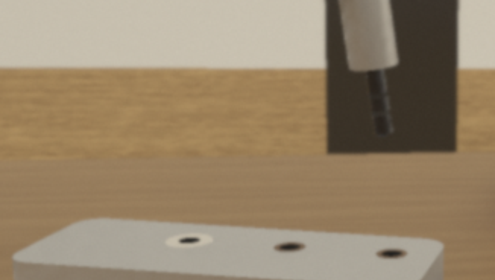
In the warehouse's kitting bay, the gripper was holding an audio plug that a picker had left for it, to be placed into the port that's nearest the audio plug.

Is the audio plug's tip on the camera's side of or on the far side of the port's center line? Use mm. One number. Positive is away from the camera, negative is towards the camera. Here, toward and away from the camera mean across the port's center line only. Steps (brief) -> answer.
Leading end at [384, 135], port at [391, 253]
Gap along the axis ≈ 24.9 mm
Pushed straight in, it lands at [384, 255]
Its miss has a component of 2.0 px towards the camera
Scale that way ≈ 1.6 px/mm
Offset = 2.0 / 1.6 = 1.2 mm
Final answer: -1.2
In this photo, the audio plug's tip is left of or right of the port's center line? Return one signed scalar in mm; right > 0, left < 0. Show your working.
Leading end at [384, 135], port at [391, 253]
Gap along the axis ≈ 24.9 mm
Pushed straight in, it lands at [384, 255]
Its miss has a component of 7.5 px left
Scale that way ≈ 5.04 px/mm
Offset = 7.5 / 5.04 = 1.5 mm
Final answer: -1.5
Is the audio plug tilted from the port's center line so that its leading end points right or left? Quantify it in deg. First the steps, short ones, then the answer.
Leading end at [384, 135]
20 mm back along its center line: [369, 34]
If it were straight, that would be at [383, 33]
The difference has a component of 14.5 px left
At about 5.31 px/mm, that's 14.5 / 5.31 = 2.7 mm
Its back end leans asin(2.7 / 20) = 8° that way, so its leading end points right
Final answer: Right, 8°
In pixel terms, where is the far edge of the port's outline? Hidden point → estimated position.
[391, 250]
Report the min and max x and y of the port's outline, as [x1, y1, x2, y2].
[381, 250, 402, 257]
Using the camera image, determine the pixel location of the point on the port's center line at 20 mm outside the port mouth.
[391, 157]
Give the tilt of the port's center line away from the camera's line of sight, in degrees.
71°
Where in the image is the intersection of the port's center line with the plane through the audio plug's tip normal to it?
[391, 133]
